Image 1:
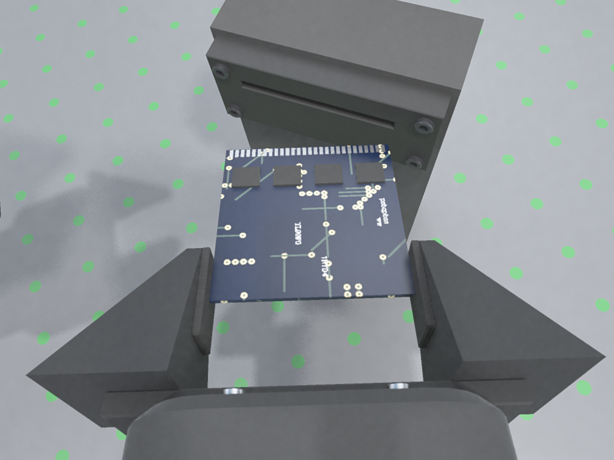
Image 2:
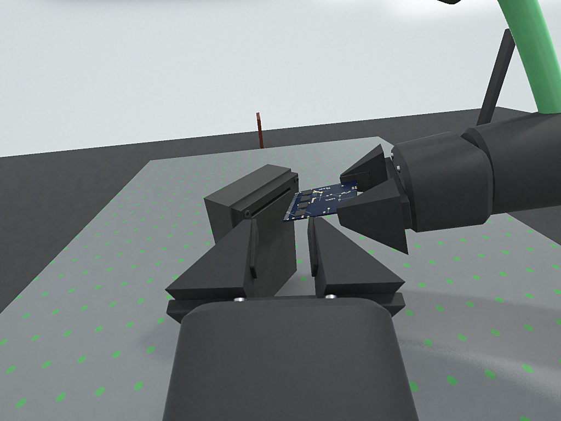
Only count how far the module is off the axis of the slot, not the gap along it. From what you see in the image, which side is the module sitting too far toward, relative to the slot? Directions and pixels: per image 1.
The right
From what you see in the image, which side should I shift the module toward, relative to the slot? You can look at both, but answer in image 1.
The left
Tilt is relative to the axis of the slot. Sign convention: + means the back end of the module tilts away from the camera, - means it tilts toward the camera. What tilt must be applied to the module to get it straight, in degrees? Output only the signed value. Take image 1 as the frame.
+22
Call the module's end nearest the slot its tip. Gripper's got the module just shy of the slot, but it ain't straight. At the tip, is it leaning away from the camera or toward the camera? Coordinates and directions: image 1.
Away
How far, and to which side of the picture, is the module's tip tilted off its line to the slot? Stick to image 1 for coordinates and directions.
17° to the left
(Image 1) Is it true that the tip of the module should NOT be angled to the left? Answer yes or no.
yes
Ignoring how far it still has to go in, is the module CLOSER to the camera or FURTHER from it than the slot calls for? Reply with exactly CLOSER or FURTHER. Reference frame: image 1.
FURTHER
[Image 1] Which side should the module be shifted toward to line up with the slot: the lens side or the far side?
the lens side
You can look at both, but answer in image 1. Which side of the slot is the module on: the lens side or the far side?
the far side
